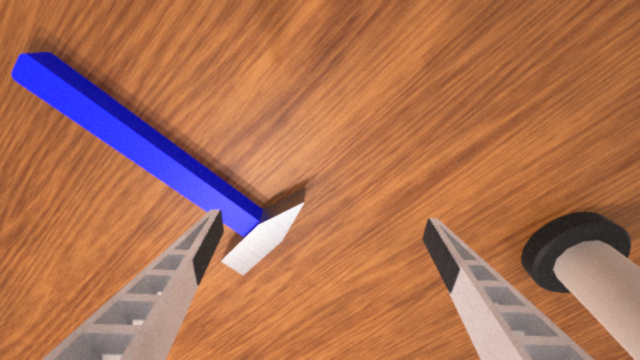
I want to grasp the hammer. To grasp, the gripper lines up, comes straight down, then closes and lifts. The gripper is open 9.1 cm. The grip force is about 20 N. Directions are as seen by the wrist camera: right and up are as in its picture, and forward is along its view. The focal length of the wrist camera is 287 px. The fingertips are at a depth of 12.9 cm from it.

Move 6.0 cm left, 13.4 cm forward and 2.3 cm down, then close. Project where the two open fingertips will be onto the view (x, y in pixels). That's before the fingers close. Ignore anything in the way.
(207, 224) and (307, 228)

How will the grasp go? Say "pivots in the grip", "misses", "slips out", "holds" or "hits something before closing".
holds

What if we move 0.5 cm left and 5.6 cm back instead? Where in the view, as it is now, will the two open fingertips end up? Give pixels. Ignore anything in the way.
(124, 253) and (483, 266)

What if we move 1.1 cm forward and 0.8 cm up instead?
(230, 200) and (416, 208)
